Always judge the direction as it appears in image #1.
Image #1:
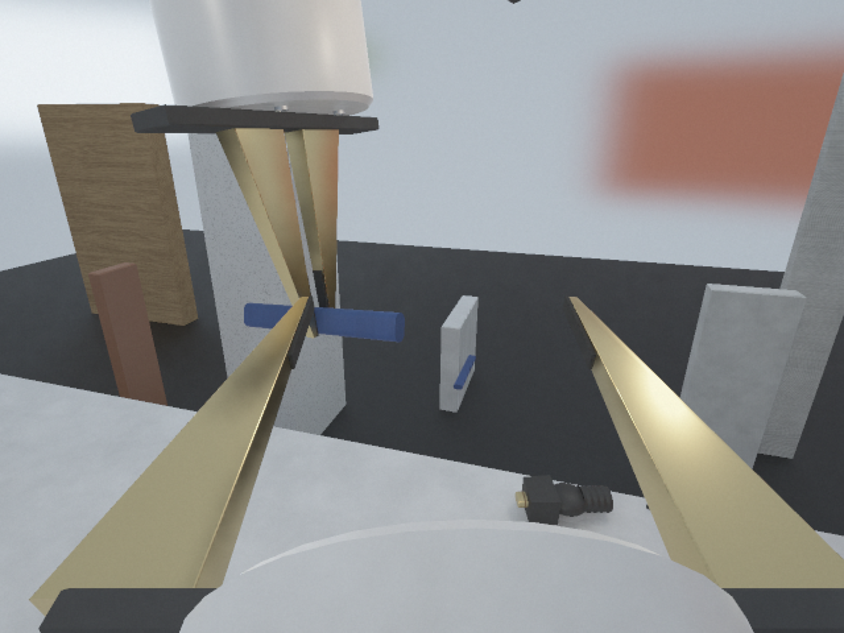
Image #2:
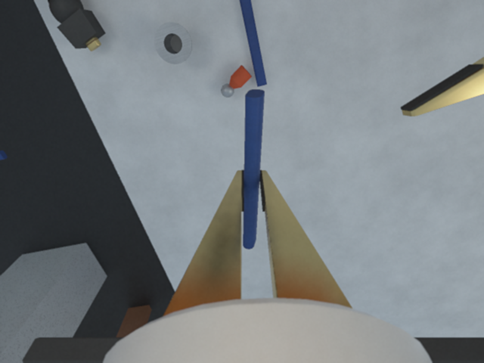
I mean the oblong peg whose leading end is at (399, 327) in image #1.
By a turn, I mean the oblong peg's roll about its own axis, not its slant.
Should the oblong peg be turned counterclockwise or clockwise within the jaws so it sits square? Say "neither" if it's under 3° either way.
Counterclockwise
